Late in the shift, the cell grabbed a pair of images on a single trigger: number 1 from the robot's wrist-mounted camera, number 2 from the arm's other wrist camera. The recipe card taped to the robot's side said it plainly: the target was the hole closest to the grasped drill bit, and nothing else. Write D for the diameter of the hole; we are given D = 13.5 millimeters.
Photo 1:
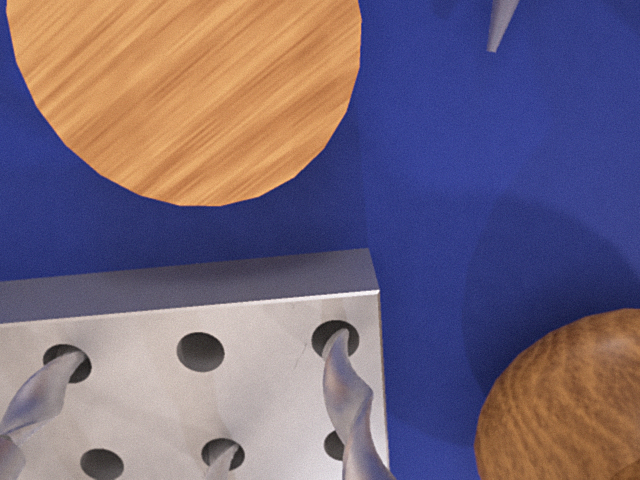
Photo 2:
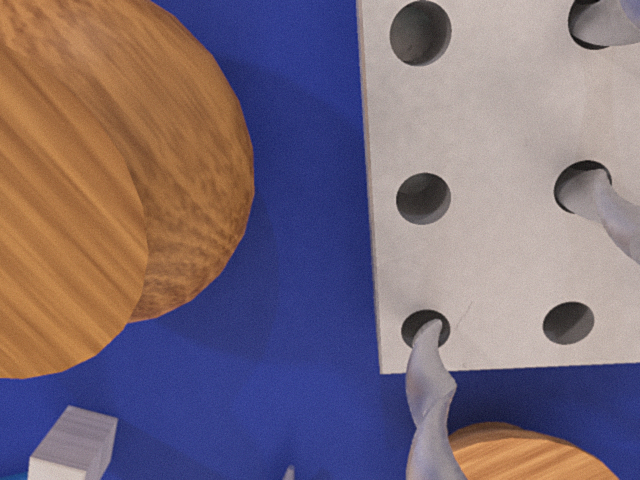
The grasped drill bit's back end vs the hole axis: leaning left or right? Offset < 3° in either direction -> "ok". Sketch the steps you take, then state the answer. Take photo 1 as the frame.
Leading end at (335, 345)
30 mm back along its center line: (355, 422)
If it were straight, that would be at (341, 423)
The difference has a component of 14.1 px right
At about 4.56 px/mm, that's 14.1 / 4.56 = 3.1 mm
Its back end leans asin(3.1 / 30) = 6° that way, so its leading end points left
Final answer: right

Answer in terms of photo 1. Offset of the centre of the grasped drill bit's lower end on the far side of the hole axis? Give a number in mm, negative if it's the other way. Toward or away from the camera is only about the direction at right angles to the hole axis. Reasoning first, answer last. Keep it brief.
Photo 1: leading end at (335, 345), hole at (335, 340)
Photo 2: leading end at (427, 334), hole at (425, 330)
Let g be the gap along the axis, d the offset away from photo 1's camera, and s the offset to the right in photo 1
s ≈ -0.1 mm
In photo 1 it looks 1.2 mm out along the axis: 0.56 g + 0.83 d = 1.2
In photo 2 it looks 1.1 mm out along the axis: 0.55 g - 0.82 d - 0.18 s = 1.1
Solving: g = 2.1 mm, d = 0.1 mm
Final answer: 0.1

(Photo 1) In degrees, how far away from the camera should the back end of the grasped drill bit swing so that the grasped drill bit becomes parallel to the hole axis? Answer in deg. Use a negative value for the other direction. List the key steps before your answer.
Leading end at (335, 345)
30 mm back along its center line: (355, 422)
If it were straight, that would be at (341, 423)
The difference has a component of 0.5 px toward the camera
At about 3.58 px/mm, that's 0.5 / 3.58 = 0.1 mm
Its back end leans asin(0.1 / 30) = 0° that way
Final answer: 0

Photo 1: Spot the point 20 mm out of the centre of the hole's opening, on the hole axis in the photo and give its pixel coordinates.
(338, 387)

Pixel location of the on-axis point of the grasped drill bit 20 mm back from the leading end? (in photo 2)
(430, 382)

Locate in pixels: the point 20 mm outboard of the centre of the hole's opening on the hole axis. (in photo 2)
(437, 376)

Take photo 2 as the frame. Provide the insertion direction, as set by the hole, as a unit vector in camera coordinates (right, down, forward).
[0.05, -0.38, 0.92]

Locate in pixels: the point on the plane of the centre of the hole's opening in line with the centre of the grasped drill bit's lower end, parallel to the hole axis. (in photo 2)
(426, 330)

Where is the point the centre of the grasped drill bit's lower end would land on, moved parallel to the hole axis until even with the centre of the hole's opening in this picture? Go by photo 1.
(335, 340)
